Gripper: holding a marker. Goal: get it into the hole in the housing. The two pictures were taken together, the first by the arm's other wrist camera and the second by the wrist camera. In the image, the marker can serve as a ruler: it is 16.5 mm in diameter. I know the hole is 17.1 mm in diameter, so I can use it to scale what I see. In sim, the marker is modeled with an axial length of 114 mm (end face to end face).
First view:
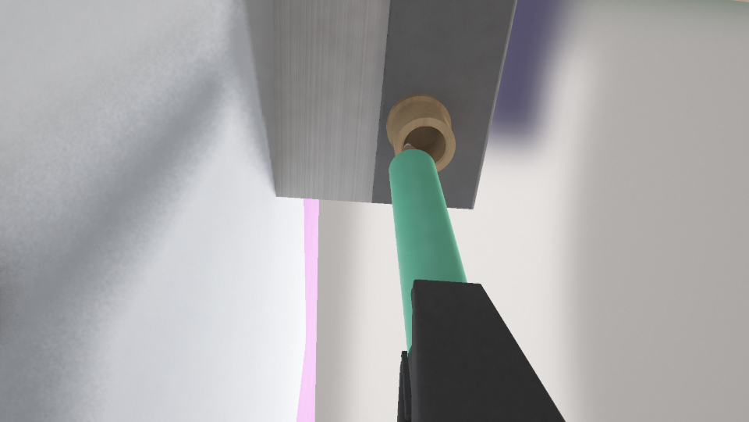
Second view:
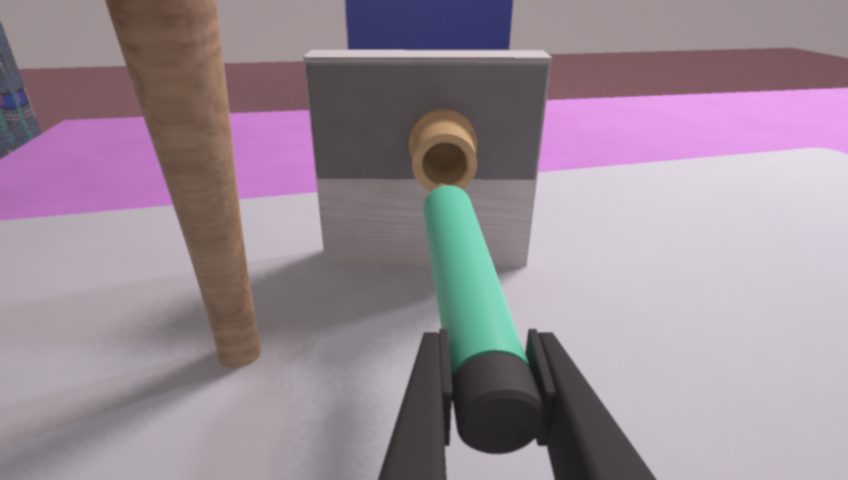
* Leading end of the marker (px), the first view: (407, 145)
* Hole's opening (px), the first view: (424, 147)
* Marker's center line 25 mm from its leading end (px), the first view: (413, 176)
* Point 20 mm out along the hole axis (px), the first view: (431, 168)
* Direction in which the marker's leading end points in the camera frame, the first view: [-0.02, -0.55, 0.84]
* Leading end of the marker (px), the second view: (441, 185)
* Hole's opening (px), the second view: (444, 165)
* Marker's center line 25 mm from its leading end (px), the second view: (448, 213)
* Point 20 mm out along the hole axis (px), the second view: (446, 186)
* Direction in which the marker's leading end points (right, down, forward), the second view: [-0.06, -0.47, 0.88]
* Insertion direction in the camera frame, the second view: [0.01, -0.48, 0.88]
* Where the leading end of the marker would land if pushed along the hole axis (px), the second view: (441, 182)
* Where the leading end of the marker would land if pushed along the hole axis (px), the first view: (407, 143)
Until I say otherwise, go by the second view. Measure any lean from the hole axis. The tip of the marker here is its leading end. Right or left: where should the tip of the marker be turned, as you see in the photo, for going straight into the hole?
right
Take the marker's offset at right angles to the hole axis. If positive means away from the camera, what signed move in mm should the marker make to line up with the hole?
-7 mm
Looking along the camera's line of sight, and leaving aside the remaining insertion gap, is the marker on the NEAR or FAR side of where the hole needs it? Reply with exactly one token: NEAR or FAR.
FAR
